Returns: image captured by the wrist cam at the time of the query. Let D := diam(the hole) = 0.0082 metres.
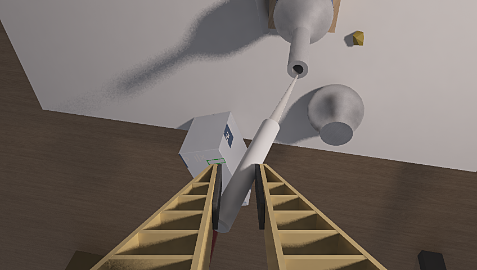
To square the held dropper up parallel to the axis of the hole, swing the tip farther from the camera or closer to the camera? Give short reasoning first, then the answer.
Tip at [297, 75]
50 mm back along its center line: [273, 120]
If it were straight, that would be at [292, 121]
The difference has a component of 2.3 px farther from the camera
At about 1.31 px/mm, that's 2.3 / 1.31 = 1.8 mm
Its back end leans asin(1.8 / 50) = 2° that way, so its tip points closer to the camera
Answer: farther
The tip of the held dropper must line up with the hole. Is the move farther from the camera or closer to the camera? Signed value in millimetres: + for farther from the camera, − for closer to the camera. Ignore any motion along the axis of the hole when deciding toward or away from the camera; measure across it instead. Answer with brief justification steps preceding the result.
Tip at [297, 75], hole at [297, 69]
Gap along the axis ≈ 12.3 mm
Pushed straight in, it lands at [298, 66]
Its miss has a component of 3.6 px closer to the camera
Scale that way ≈ 1.22 px/mm
Offset = 3.6 / 1.22 = 3.0 mm
Answer: 3.0
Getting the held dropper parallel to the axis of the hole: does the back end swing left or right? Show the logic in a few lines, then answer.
Tip at [297, 75]
50 mm back along its center line: [273, 120]
If it were straight, that would be at [292, 121]
The difference has a component of 19.3 px left
At about 1.72 px/mm, that's 19.3 / 1.72 = 11.2 mm
Its back end leans asin(11.2 / 50) = 13° that way, so its tip points right
Answer: right
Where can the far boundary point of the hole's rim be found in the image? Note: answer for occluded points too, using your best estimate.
[297, 74]
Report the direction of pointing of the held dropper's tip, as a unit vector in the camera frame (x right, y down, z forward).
[0.40, -0.65, 0.65]
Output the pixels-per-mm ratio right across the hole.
1.4
